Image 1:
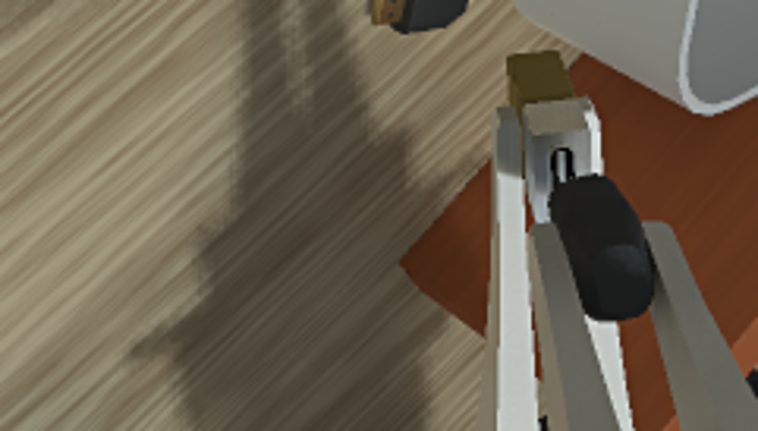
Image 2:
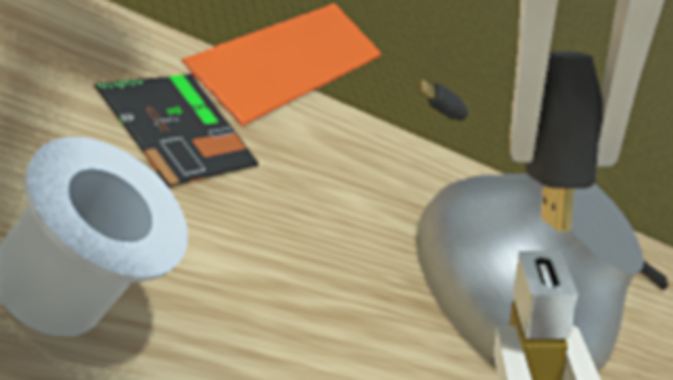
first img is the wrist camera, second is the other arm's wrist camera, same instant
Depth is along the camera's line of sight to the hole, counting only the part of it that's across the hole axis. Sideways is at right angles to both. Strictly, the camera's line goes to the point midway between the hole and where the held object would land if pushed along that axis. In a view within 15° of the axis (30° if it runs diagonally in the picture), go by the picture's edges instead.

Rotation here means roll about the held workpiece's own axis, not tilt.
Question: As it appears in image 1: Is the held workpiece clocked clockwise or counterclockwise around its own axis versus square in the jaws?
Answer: counterclockwise
